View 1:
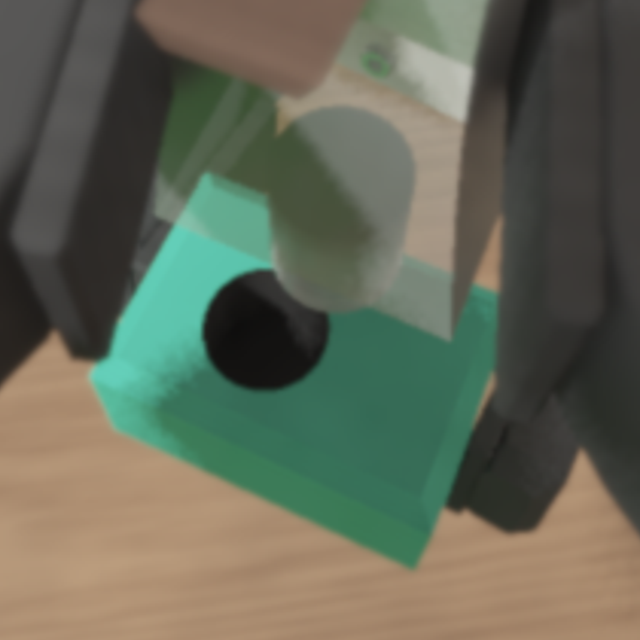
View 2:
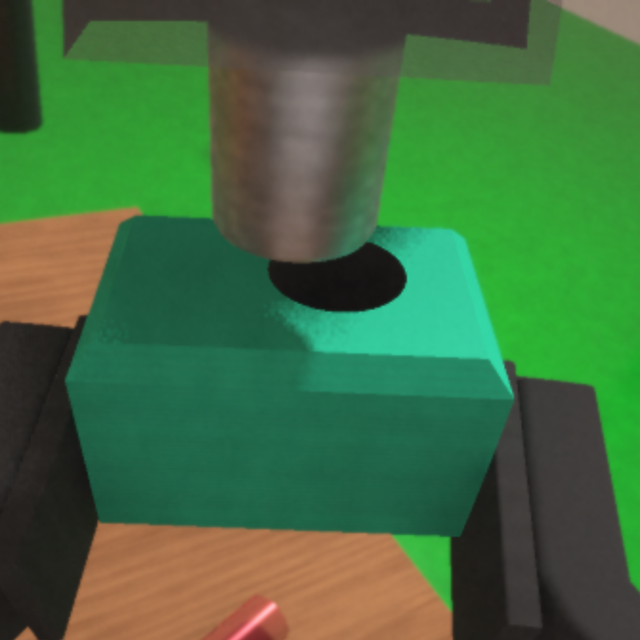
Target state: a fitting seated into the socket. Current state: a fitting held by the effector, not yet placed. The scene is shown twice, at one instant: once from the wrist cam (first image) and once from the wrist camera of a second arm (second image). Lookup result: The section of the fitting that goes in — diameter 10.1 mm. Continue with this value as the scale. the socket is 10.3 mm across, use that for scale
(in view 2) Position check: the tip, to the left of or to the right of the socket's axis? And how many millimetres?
left, 3 mm
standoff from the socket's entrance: 7 mm
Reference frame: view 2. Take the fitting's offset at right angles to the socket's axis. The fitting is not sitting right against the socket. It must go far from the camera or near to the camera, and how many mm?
Far from the camera, by 6 mm.
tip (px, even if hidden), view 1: [336, 251]
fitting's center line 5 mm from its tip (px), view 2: [299, 137]
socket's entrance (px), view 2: [337, 271]
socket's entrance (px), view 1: [265, 327]
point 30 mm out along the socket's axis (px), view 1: [254, 142]
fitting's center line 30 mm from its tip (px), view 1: [347, 29]
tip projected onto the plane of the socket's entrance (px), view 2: [288, 313]
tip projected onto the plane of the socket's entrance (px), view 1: [334, 286]
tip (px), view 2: [294, 221]
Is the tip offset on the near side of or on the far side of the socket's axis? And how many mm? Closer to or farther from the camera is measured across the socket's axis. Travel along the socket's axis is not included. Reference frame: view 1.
far side, 4 mm
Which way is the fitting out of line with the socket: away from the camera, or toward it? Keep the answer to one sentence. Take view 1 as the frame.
It is out of line away from the camera.
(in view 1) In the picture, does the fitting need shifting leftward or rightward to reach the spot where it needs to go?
It needs shifting leftward.
